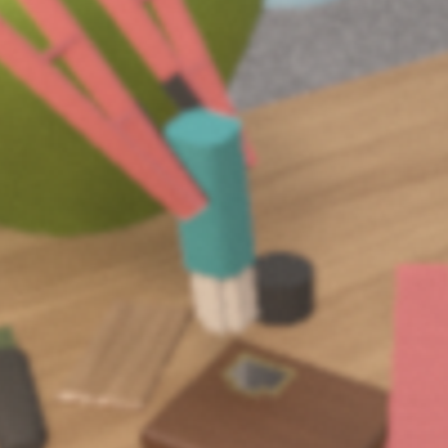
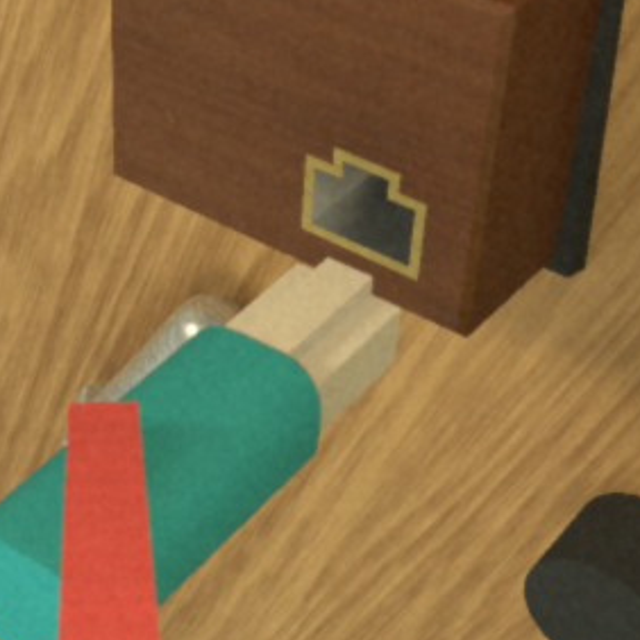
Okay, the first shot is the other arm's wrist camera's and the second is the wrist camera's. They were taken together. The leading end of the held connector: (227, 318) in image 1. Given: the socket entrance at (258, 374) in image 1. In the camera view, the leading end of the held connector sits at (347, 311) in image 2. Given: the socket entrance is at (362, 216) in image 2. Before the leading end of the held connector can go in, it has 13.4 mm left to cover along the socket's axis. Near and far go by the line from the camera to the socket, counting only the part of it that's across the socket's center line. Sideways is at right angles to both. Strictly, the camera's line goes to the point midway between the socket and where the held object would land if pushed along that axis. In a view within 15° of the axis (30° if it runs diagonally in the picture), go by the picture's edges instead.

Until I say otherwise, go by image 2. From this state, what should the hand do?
Move the held connector 6.2 mm up in the image and 4.0 mm farther from the camera. Then slide it straight in.
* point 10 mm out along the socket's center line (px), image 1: (256, 339)
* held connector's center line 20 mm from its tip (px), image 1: (218, 243)
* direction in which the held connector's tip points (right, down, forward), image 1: [0.05, 0.80, 0.59]
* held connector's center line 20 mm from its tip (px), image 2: (226, 421)
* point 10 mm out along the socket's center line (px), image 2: (304, 263)
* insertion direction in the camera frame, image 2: [0.67, -0.53, 0.52]
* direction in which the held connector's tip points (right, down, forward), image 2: [0.65, -0.54, 0.54]
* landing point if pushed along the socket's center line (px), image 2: (423, 244)
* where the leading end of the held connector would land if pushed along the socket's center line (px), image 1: (231, 364)
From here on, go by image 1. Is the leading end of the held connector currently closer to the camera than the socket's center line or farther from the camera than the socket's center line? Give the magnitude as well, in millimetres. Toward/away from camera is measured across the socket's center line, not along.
4.5 mm farther
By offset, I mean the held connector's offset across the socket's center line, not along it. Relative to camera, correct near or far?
Near
